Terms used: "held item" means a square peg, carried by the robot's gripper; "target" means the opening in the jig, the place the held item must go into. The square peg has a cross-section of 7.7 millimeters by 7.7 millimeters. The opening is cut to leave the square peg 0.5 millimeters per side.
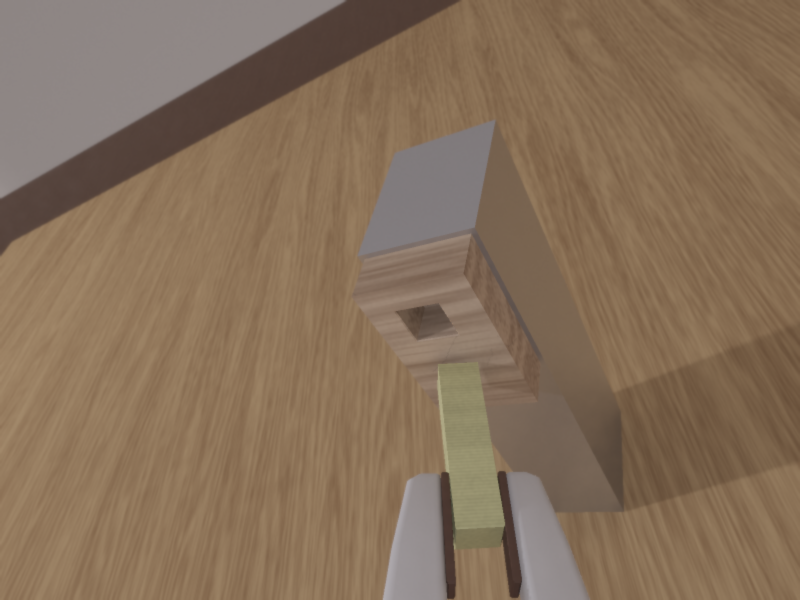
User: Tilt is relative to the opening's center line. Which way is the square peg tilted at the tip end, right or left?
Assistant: Left

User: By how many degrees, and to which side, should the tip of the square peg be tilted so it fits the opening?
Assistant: 13.6° to the right

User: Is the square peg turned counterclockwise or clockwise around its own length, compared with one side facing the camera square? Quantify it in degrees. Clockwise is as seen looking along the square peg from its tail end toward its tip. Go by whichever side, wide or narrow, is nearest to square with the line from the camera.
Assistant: Clockwise, 6.7°

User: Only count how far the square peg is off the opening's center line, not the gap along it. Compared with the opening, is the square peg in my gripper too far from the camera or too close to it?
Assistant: It's too far from the camera.

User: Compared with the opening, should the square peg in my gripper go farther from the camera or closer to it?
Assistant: It should go closer to the camera.

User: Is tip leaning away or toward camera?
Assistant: away

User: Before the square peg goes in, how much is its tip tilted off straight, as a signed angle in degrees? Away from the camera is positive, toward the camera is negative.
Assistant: +6.3°

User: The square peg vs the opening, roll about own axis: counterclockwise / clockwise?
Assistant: Clockwise

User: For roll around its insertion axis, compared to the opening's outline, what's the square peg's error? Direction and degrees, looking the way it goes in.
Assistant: Clockwise 25.6°

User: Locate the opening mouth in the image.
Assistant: x=427, y=323

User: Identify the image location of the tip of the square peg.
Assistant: x=457, y=375

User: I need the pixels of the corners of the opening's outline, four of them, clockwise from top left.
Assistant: x=395, y=312, x=438, y=304, x=458, y=334, x=416, y=341

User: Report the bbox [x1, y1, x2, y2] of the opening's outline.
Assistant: [395, 304, 458, 341]

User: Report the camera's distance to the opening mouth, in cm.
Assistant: 11.0 cm

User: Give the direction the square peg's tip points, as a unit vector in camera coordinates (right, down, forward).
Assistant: [-0.05, -0.70, 0.71]

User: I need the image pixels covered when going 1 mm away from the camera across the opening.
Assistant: 3.4

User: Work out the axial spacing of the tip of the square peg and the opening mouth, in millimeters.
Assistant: 1 mm

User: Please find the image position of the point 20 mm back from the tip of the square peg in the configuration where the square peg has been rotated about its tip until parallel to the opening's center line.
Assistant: x=440, y=467
